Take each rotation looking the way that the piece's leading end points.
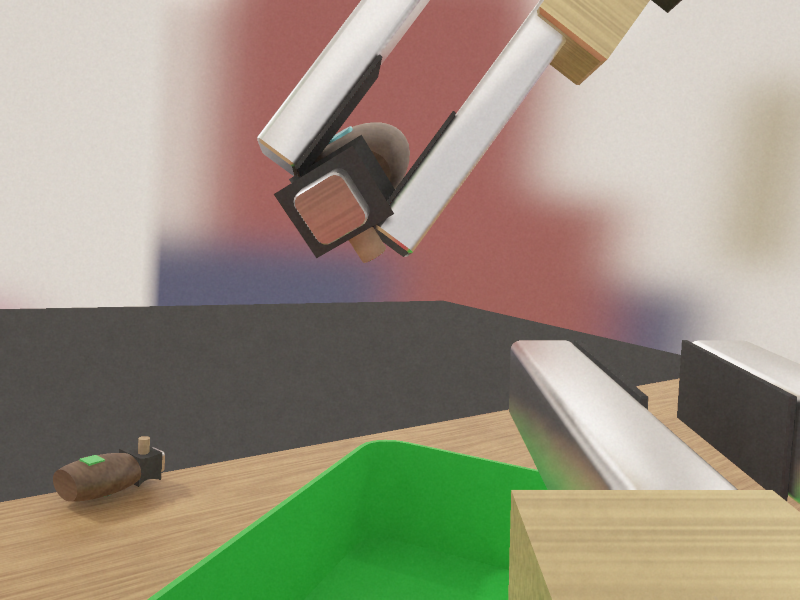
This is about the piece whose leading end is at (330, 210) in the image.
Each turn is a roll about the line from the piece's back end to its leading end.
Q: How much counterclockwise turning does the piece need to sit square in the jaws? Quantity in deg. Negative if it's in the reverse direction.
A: -24

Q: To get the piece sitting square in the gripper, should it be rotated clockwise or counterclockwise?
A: clockwise
